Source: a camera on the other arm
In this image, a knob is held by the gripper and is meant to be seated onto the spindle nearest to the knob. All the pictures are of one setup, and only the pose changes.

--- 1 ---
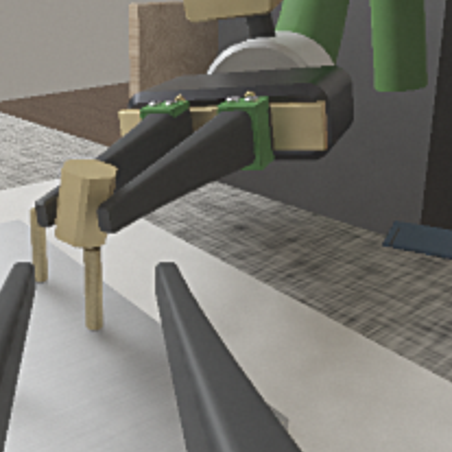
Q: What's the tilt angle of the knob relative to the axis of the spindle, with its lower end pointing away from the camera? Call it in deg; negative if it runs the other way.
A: 3
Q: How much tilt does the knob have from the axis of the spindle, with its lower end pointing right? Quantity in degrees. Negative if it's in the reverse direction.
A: -8
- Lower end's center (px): (81, 235)
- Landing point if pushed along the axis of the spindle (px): (81, 247)
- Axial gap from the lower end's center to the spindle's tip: 4 mm

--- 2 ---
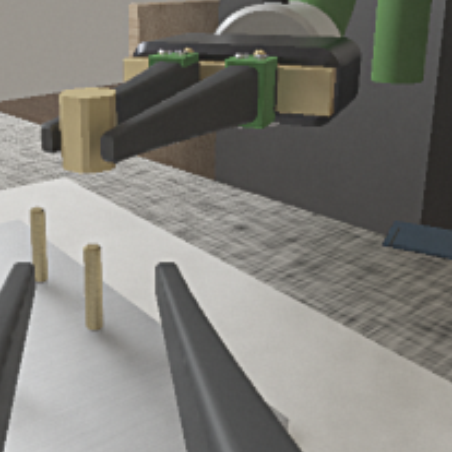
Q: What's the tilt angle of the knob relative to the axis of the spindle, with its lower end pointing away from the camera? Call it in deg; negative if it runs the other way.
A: 0
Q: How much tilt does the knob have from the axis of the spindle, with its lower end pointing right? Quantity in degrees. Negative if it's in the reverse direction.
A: 0
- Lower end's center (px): (89, 165)
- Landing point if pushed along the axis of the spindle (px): (92, 245)
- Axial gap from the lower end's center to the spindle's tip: 27 mm

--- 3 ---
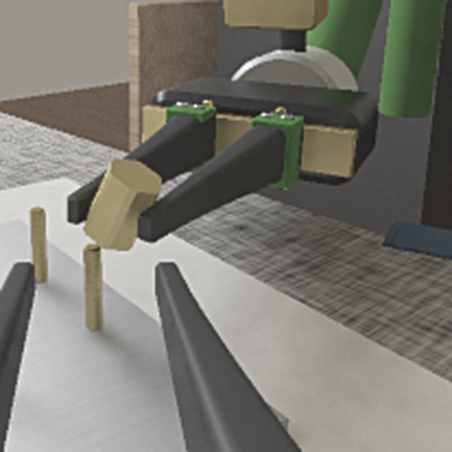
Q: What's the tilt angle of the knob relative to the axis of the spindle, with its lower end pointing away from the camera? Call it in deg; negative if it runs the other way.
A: 15
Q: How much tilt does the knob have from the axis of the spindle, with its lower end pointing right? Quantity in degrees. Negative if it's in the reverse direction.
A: -22
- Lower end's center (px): (108, 233)
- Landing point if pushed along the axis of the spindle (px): (108, 249)
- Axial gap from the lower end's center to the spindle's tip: 5 mm

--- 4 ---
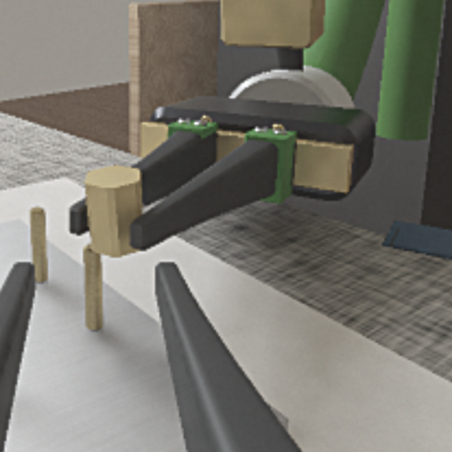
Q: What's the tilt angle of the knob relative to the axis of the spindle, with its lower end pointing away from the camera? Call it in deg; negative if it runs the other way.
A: 5
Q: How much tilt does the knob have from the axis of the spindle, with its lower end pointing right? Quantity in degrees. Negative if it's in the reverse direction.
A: 4
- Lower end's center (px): (118, 243)
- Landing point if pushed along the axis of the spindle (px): (118, 250)
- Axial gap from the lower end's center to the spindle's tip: 2 mm

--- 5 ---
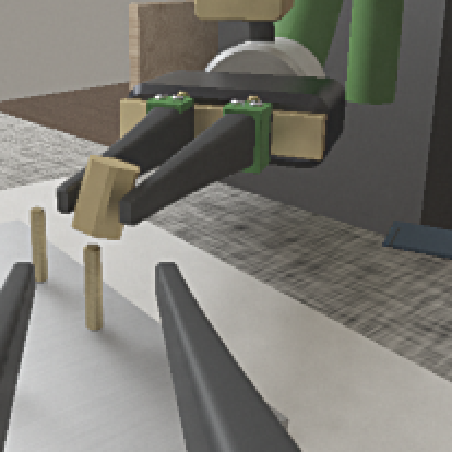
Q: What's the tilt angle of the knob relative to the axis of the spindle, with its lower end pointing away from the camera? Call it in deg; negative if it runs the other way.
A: -8
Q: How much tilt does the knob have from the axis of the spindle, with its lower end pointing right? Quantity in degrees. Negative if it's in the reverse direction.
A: -16
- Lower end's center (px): (96, 231)
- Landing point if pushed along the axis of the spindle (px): (96, 243)
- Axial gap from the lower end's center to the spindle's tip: 4 mm

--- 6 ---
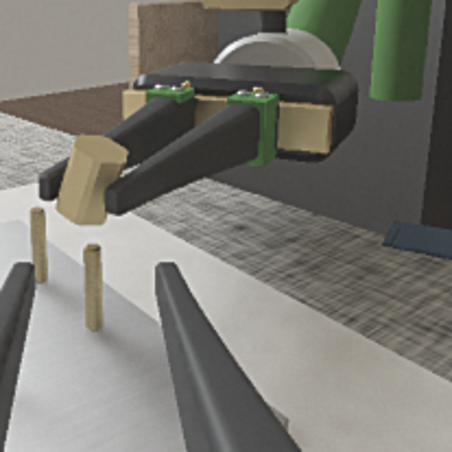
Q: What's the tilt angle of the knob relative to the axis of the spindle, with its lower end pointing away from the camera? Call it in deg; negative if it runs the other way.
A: 12
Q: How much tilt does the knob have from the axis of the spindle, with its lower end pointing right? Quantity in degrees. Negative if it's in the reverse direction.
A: -17
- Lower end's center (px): (81, 210)
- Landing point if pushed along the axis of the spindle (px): (82, 245)
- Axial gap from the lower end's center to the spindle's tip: 12 mm

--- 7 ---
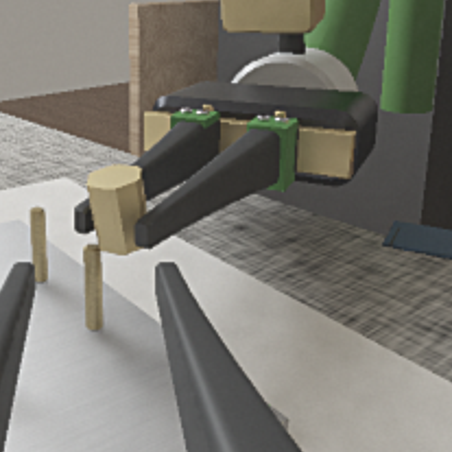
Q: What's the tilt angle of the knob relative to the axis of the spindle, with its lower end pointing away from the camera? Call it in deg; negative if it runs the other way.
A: 7
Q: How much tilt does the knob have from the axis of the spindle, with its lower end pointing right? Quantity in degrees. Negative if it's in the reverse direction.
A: 8
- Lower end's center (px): (125, 241)
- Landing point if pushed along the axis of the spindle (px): (125, 245)
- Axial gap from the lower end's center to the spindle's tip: 2 mm

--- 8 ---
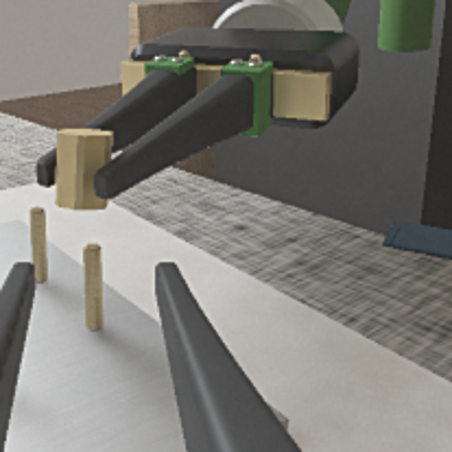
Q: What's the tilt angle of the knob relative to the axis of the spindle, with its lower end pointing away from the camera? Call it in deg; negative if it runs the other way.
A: -7
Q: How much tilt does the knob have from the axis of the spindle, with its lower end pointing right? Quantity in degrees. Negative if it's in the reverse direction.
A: -4
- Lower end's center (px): (82, 204)
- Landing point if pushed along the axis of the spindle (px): (83, 245)
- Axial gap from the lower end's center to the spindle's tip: 14 mm
